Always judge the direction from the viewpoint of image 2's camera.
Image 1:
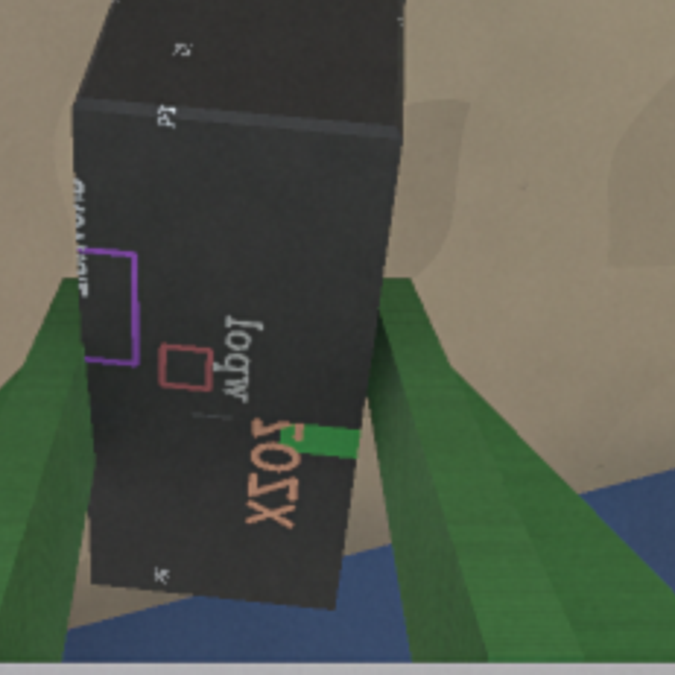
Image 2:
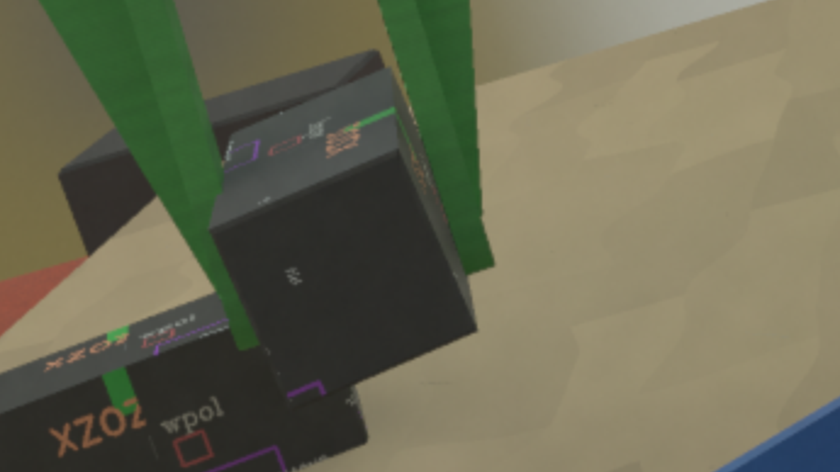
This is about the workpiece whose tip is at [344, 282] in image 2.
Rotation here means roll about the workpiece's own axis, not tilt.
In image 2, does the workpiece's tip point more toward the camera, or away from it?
Toward

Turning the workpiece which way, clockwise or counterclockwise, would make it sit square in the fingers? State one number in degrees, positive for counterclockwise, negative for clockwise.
-6

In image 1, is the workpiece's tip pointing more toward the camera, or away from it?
Away
